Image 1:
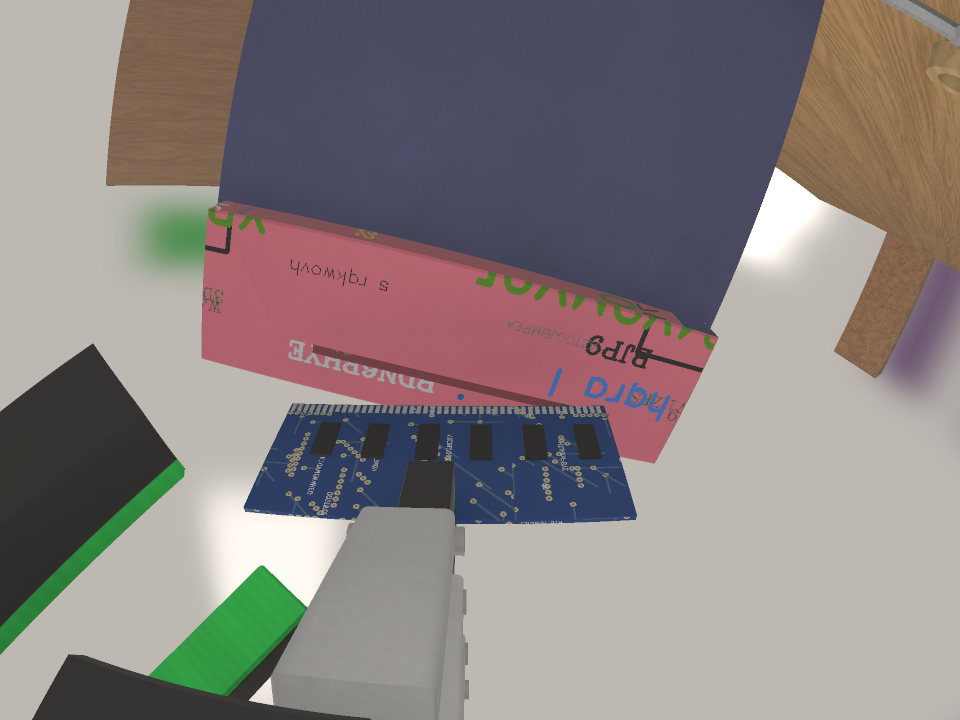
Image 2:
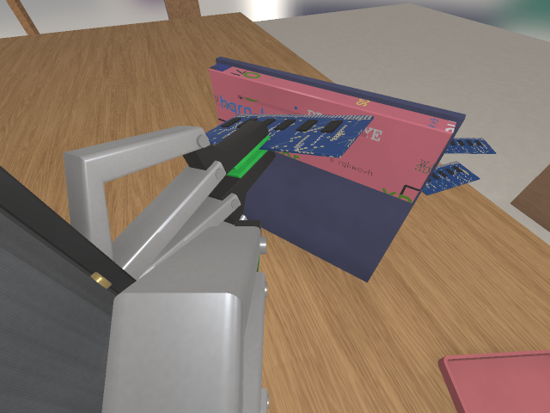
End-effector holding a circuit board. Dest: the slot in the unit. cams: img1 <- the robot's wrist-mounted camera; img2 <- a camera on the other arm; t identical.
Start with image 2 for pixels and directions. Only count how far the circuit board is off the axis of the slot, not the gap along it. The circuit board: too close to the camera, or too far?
Too close

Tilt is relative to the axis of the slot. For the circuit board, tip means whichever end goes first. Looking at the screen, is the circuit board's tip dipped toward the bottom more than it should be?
Yes

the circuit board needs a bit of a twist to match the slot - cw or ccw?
cw

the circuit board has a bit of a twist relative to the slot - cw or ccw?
ccw

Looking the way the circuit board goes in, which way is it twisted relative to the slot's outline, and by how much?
Counterclockwise, 15.1°

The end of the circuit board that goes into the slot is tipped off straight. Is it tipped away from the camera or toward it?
away

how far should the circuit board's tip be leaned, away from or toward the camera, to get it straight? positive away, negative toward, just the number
-2.4°

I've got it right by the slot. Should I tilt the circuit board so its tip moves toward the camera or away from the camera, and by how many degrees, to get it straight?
Tip toward the camera, 2.4°
